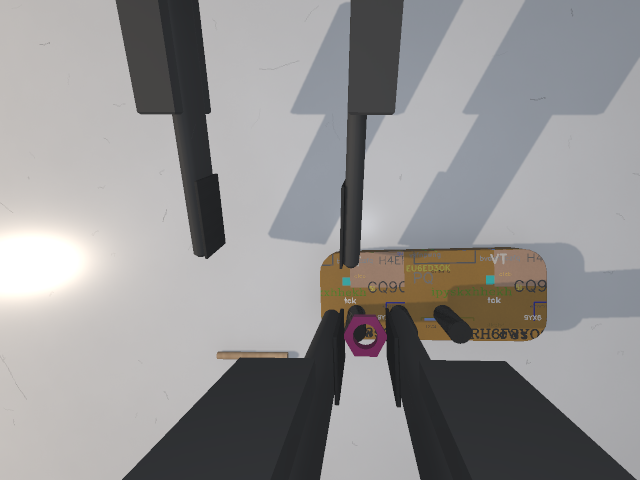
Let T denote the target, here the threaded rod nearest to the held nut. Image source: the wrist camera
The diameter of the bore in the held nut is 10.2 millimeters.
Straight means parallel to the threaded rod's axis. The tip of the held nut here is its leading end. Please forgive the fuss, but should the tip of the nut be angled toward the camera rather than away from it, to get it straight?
Yes
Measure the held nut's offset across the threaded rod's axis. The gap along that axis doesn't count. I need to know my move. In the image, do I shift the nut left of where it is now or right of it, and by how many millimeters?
Left of it, 4.3 mm
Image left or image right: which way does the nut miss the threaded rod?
Image right
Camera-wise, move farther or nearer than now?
Farther
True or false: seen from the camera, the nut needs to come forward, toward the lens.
False
